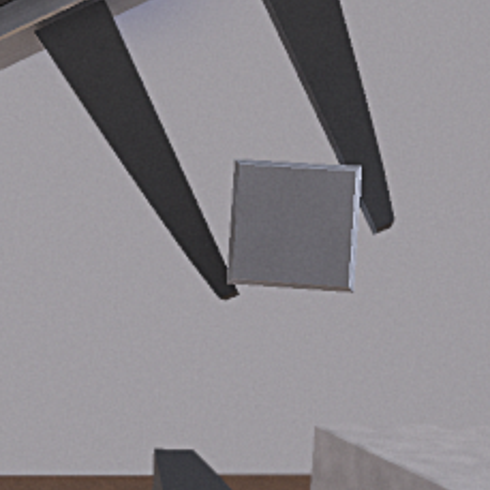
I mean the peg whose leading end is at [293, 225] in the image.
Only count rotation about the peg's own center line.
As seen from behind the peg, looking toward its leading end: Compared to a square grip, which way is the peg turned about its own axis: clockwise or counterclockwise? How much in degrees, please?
Counterclockwise, 28.2 deg

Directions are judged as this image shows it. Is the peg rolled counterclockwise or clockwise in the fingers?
Clockwise
